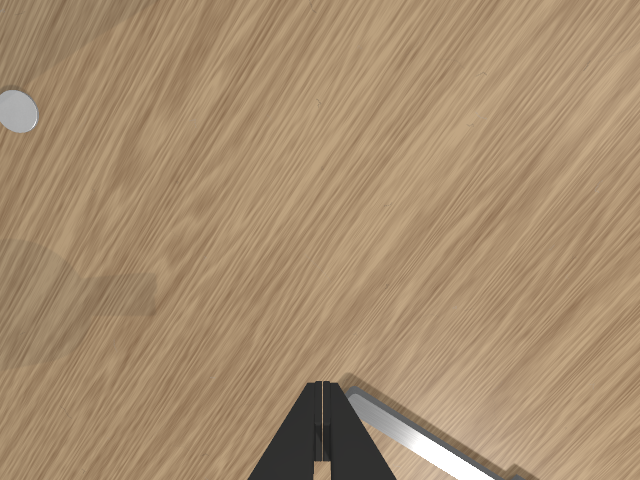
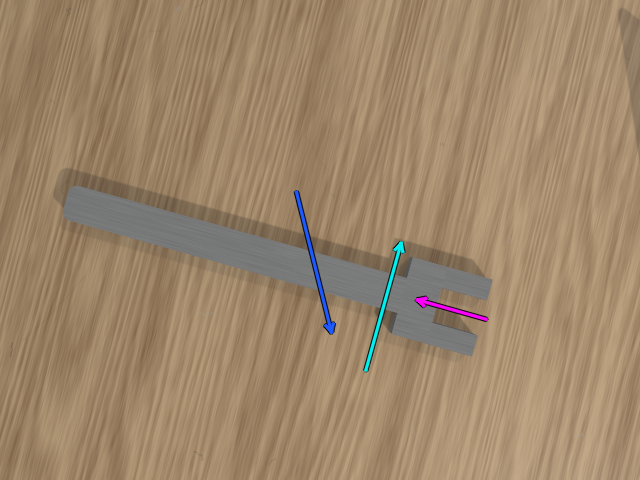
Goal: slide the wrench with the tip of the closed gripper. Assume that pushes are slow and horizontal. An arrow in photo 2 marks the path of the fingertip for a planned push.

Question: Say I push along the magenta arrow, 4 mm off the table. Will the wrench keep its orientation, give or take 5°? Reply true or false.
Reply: true
